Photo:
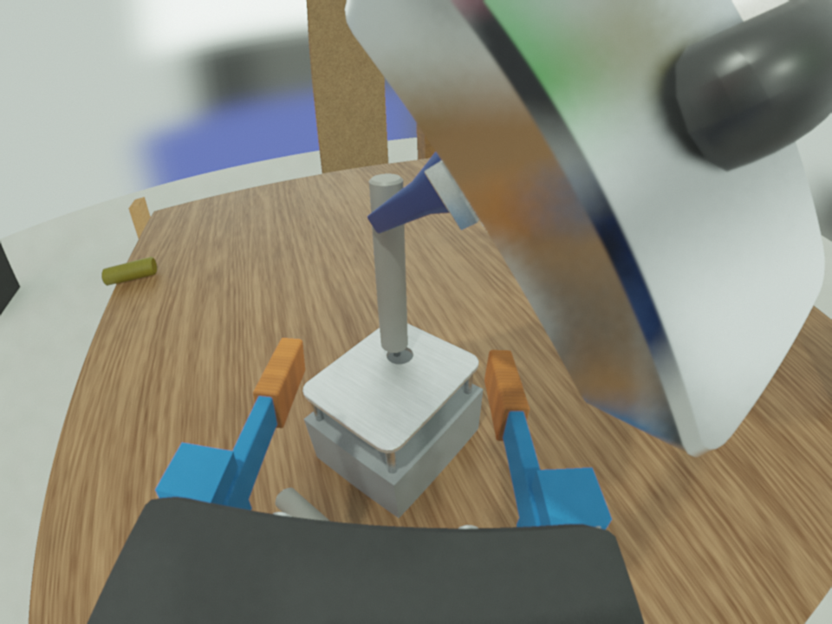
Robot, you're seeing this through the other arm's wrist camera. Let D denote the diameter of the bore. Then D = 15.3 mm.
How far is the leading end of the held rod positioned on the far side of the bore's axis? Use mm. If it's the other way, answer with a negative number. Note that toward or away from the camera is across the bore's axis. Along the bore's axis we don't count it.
+1.4
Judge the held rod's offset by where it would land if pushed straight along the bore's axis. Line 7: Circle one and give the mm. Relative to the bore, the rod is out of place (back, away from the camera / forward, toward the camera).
Back, away from the camera, 1.4 mm
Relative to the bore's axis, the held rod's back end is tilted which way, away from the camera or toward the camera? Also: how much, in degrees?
Away, 1 deg
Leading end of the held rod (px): (394, 345)
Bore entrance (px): (399, 354)
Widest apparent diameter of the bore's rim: 27 px
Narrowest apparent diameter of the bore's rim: 18 px
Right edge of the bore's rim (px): (413, 353)
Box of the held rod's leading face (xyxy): [383, 338, 406, 352]
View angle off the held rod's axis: 50 deg
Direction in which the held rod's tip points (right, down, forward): [0.01, 0.83, 0.56]
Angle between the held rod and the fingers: 55 deg
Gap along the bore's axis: 6.1 mm
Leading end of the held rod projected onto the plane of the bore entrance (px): (395, 353)
